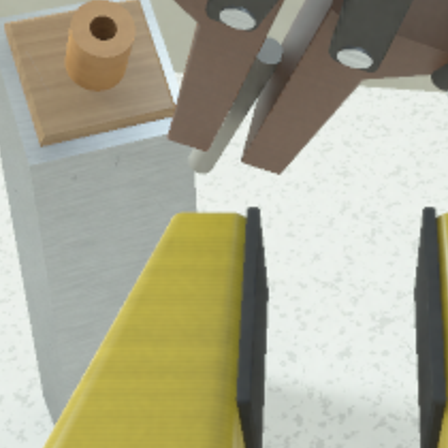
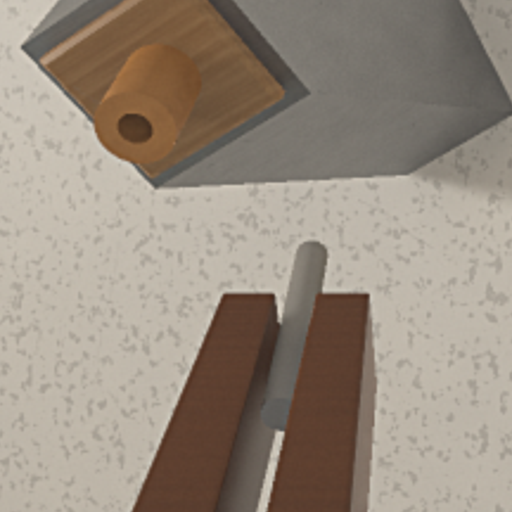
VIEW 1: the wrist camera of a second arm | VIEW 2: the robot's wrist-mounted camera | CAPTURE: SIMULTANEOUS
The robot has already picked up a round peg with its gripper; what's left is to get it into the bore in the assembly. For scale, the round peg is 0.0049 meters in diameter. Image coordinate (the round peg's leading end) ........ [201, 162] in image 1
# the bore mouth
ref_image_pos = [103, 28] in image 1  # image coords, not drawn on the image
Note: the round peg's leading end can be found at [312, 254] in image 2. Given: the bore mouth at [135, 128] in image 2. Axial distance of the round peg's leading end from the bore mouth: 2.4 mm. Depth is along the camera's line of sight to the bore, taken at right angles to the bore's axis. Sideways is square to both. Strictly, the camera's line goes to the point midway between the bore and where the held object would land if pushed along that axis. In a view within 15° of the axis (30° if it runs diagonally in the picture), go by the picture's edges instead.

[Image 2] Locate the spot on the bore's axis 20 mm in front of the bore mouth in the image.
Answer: [94, 202]

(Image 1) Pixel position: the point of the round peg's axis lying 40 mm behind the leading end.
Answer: [267, 53]

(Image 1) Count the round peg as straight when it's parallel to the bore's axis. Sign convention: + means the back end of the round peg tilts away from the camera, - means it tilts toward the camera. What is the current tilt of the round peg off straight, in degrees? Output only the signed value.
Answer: +6.9

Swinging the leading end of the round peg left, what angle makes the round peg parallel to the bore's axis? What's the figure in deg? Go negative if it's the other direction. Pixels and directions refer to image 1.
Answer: -3.3

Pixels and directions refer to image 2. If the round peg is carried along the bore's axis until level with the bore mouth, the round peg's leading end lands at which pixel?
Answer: [314, 245]

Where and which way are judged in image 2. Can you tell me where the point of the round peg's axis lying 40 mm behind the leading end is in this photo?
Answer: [281, 410]

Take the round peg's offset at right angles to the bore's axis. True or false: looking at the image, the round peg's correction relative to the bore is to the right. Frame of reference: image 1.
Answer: False

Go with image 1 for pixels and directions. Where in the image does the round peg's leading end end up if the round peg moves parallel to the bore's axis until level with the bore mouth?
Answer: [199, 166]

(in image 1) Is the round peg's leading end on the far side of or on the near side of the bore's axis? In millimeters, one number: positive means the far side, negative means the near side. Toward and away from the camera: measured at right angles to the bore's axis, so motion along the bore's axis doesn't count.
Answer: -20.8

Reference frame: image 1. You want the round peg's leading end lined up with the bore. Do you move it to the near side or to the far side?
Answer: Far side
